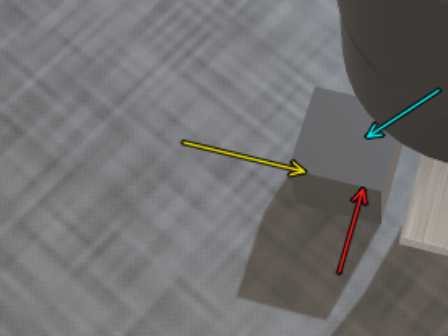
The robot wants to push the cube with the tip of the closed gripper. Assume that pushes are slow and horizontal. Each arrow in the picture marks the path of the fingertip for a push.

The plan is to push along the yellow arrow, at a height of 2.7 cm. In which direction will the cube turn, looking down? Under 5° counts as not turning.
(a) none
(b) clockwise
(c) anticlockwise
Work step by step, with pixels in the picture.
The push goes from [183, 142] to [303, 171].
In the picture, it goes mostly right.
The center of mass is at [348, 156]. Projected to the push's height, it's at [347, 143].
The push's line passes below the center of mass.
Pushing right, below the center of mass, turns it counterclockwise.
Answer: c
